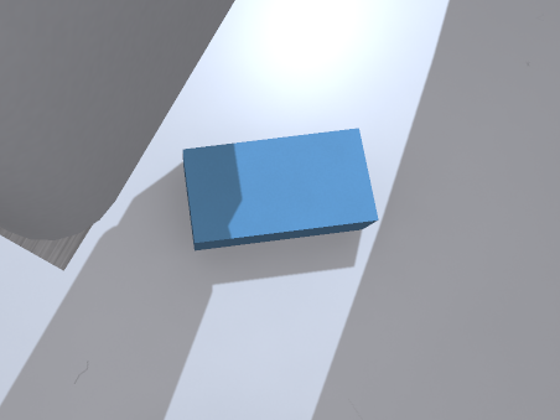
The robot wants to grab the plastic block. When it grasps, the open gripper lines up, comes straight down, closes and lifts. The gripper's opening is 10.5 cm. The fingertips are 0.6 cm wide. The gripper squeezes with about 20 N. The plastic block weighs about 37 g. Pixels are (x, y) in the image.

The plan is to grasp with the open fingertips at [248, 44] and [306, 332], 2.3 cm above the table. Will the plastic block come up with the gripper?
No.
